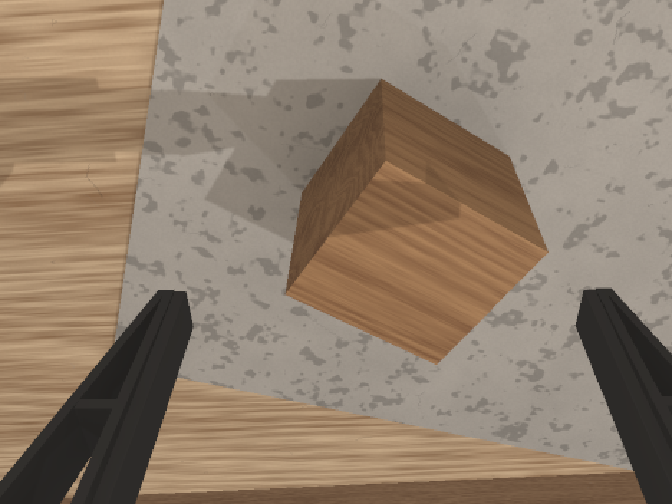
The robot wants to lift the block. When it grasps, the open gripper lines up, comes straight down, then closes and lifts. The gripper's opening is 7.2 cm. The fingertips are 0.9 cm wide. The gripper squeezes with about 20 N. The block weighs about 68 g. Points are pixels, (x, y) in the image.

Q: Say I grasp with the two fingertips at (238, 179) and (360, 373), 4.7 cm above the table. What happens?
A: It slips out as the fingers close.
